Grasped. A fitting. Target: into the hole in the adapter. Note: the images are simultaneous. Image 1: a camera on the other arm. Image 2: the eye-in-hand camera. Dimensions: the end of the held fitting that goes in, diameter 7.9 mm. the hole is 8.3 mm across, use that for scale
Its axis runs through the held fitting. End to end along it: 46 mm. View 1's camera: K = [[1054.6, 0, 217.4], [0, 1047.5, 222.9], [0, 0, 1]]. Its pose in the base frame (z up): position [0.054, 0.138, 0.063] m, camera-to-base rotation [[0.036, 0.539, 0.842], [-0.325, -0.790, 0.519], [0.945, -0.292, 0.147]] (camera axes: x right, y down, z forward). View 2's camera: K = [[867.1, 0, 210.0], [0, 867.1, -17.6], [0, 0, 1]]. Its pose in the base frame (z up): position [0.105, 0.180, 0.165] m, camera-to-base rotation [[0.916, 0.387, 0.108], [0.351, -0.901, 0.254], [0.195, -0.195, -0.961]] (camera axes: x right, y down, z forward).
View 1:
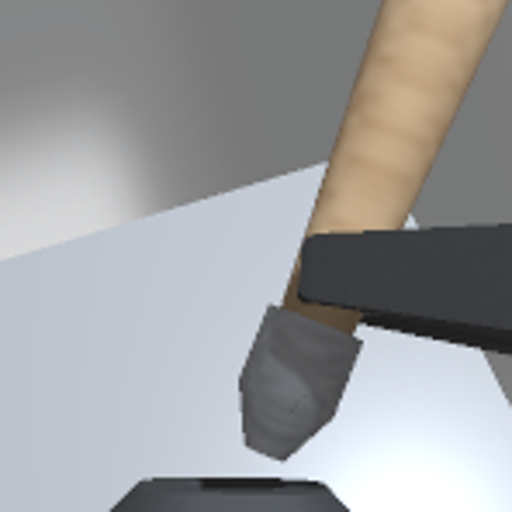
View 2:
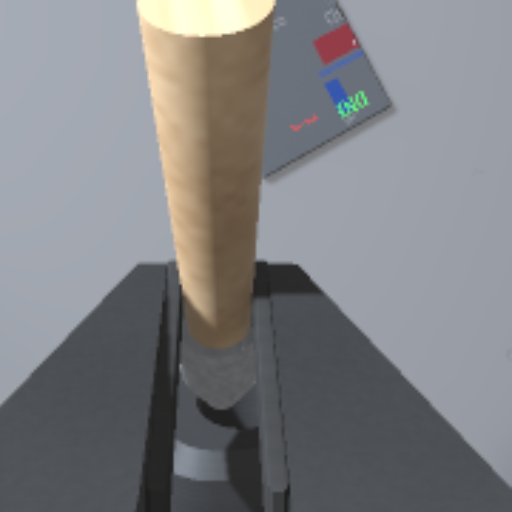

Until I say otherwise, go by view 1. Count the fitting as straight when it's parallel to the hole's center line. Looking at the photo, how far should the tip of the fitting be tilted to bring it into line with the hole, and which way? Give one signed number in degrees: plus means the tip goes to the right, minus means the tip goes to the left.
21.4°

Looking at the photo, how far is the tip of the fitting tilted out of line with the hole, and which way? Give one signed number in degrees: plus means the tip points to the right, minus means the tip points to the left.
-21.4°

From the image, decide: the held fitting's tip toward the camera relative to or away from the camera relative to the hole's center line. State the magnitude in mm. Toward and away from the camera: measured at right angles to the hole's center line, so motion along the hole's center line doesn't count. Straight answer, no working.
Toward, 2.1 mm

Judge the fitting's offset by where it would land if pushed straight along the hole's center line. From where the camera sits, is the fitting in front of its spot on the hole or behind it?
in front

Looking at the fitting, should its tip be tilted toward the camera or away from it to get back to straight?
toward

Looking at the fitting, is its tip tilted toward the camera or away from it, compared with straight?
away
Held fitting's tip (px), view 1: [264, 452]
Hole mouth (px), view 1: [230, 484]
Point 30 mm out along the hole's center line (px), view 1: [234, 115]
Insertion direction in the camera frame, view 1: [-0.01, 0.99, -0.16]
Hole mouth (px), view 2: [239, 401]
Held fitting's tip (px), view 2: [221, 394]
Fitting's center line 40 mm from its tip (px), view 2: [208, 69]
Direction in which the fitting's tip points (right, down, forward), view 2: [0.03, 0.87, 0.49]
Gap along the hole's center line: 2.6 mm
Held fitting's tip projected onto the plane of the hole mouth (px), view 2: [221, 417]
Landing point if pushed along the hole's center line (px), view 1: [264, 487]
